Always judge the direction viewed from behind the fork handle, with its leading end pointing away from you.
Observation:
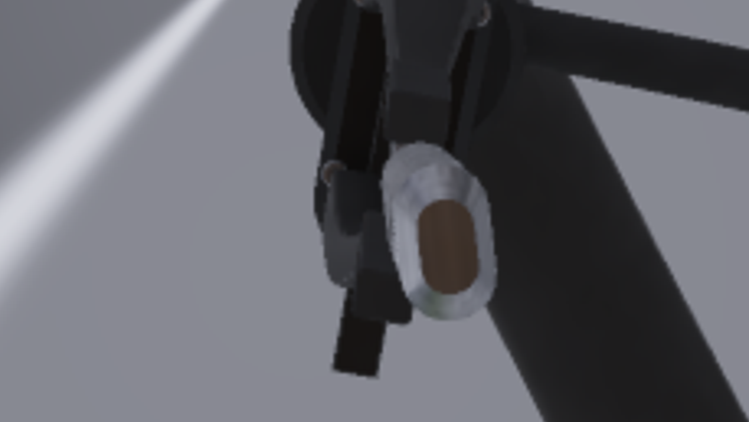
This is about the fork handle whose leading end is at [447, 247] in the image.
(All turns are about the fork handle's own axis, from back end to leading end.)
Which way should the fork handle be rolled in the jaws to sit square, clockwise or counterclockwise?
counterclockwise
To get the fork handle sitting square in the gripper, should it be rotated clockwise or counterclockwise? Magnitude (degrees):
counterclockwise, 17 deg
